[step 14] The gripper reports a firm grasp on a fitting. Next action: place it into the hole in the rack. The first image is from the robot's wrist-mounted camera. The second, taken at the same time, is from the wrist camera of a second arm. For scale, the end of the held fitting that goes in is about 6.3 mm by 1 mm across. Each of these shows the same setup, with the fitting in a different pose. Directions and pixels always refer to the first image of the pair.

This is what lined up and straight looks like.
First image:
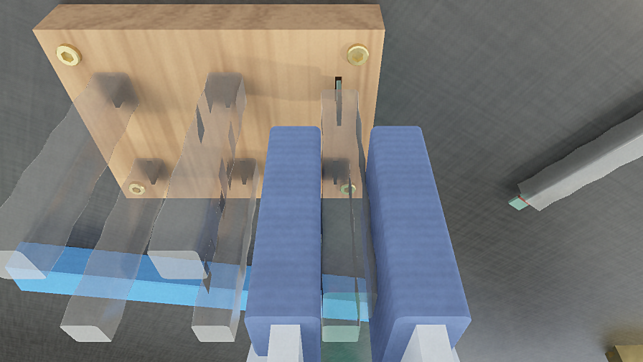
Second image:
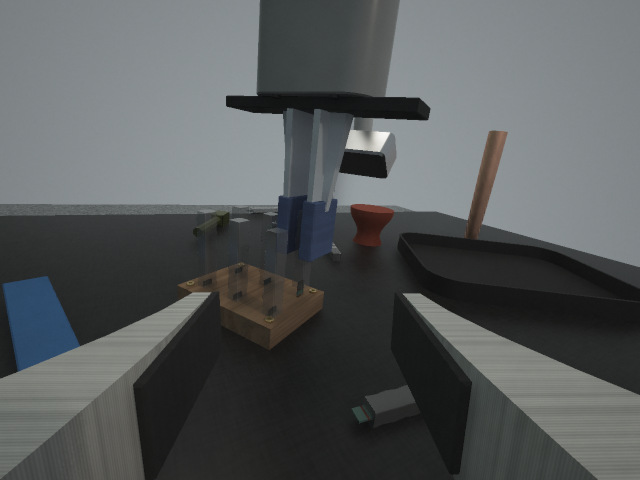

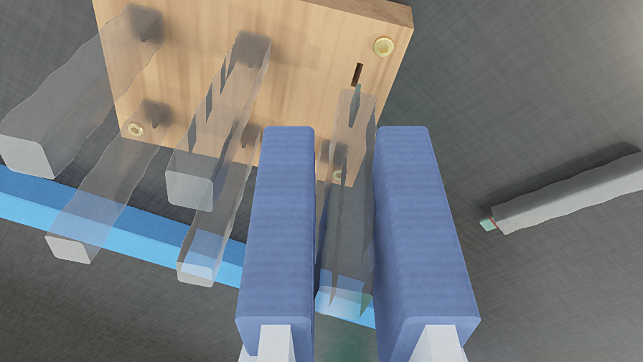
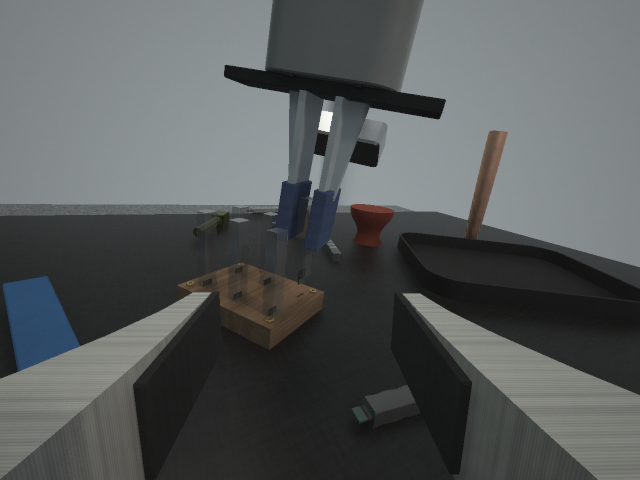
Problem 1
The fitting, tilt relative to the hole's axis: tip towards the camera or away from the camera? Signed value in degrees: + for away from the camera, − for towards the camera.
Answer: 0.0

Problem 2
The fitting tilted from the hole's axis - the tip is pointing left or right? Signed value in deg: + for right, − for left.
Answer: -0.1

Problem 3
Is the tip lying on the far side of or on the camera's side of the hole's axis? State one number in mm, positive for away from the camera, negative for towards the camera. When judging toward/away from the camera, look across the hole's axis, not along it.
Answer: 0

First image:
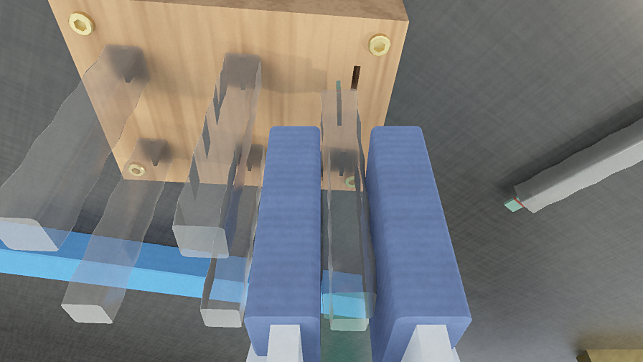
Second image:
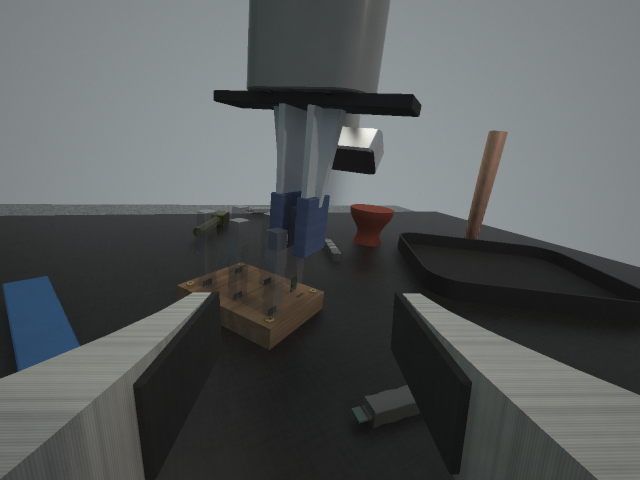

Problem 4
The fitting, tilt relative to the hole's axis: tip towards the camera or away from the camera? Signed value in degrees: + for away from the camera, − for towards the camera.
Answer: 0.0

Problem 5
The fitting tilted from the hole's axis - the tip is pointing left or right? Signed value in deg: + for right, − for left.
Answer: 0.0

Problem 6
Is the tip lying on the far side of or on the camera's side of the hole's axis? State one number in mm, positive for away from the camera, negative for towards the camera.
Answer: 1
